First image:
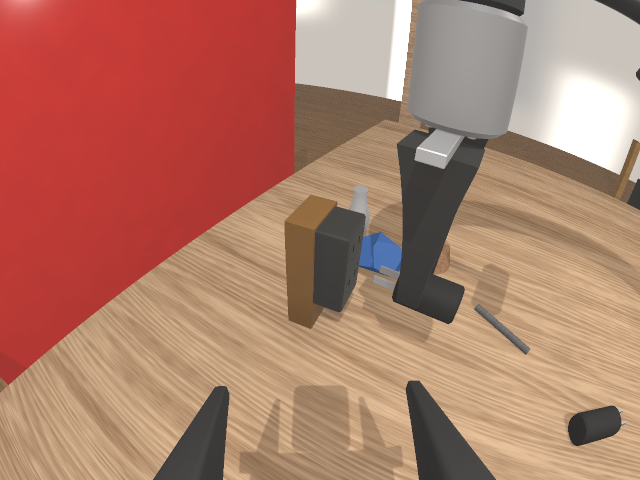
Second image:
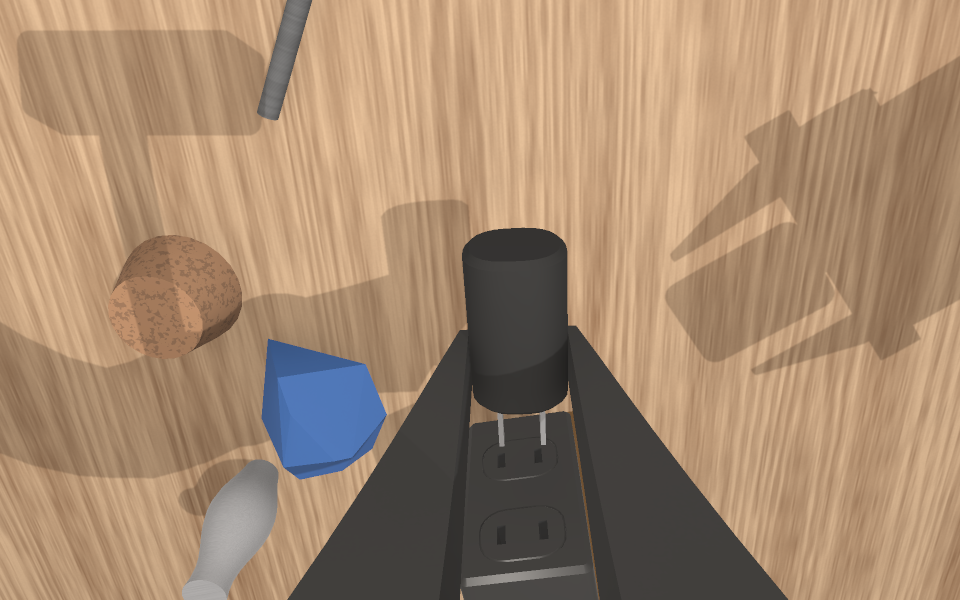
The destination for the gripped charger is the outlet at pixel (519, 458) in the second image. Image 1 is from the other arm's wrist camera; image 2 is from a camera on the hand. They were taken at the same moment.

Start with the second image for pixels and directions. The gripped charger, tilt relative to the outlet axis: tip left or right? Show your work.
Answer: Tip at (522, 440)
50 mm back along its center line: (516, 295)
If it were straight, that would be at (494, 297)
The difference has a component of 22.0 px right
At about 3.6 px/mm, that's 22.0 / 3.6 = 6.1 mm
Its tail end leans asin(6.1 / 50) = 7° that way, so its tip points left
Answer: Left

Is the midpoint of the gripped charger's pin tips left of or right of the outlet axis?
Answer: Right

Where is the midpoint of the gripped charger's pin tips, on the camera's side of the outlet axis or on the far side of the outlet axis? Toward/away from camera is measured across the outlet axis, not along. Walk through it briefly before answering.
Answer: The second image: tip at (522, 440), outlet at (519, 458)
The first image: tip at (376, 273), outlet at (351, 277)
Let g be the gap along the axis, d the offset away from the second image's camera, and s the offset to the right in the second image
s ≈ 2.0 mm
In the second image it looks 5.1 mm out along the axis: 0.78 g + 0.63 d = 5.1
In the first image it looks 16.8 mm out along the axis: 0.98 g + 0.14 d - 0.12 s = 16.8
Solving: g = 19.7 mm, d = -16.3 mm
Answer: Camera's side

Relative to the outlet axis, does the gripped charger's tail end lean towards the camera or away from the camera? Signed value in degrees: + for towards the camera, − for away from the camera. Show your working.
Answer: Tip at (522, 440)
50 mm back along its center line: (516, 295)
If it were straight, that would be at (494, 297)
The difference has a component of 1.5 px towards the camera
At about 1.57 px/mm, that's 1.5 / 1.57 = 1.0 mm
Its tail end leans asin(1.0 / 50) = 1° that way, so its tip points away from the camera
Answer: 1

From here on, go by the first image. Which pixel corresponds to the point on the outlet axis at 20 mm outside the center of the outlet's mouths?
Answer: (375, 285)

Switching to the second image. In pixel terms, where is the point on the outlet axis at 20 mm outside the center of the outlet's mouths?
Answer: (510, 410)

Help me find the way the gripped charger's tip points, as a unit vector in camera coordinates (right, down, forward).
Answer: [0.06, 0.89, 0.45]

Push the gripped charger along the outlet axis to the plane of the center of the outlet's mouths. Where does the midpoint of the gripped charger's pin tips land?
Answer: (532, 488)

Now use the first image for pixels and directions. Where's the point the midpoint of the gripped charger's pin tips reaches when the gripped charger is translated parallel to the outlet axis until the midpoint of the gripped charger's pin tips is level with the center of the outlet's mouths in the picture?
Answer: (352, 265)

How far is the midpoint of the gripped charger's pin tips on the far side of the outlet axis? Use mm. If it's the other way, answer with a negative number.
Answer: -13.6

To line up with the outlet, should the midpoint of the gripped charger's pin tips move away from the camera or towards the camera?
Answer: Away

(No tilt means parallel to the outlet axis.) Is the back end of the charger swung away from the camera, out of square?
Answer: No

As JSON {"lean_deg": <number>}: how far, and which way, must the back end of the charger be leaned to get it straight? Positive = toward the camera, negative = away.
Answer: {"lean_deg": -5}
